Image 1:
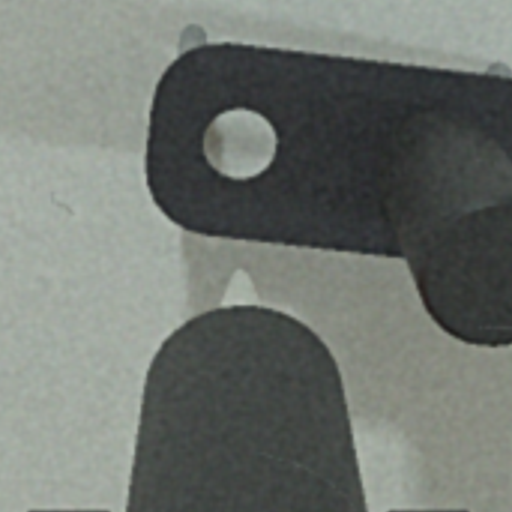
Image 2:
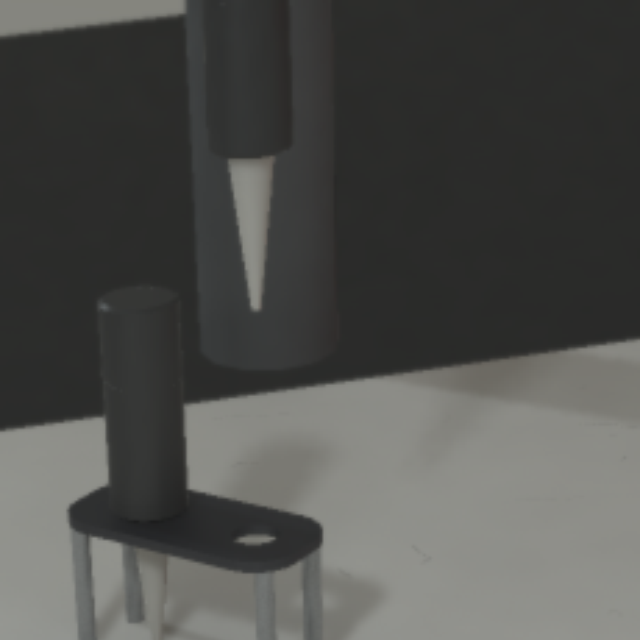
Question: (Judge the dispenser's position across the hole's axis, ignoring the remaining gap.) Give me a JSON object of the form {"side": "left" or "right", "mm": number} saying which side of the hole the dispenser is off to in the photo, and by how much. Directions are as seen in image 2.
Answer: {"side": "right", "mm": 2.3}
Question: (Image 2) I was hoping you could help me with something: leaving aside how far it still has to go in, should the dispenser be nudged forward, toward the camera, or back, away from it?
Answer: forward
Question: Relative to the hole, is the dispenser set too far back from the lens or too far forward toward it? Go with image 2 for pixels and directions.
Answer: Too far back from the lens, 3.6 mm.
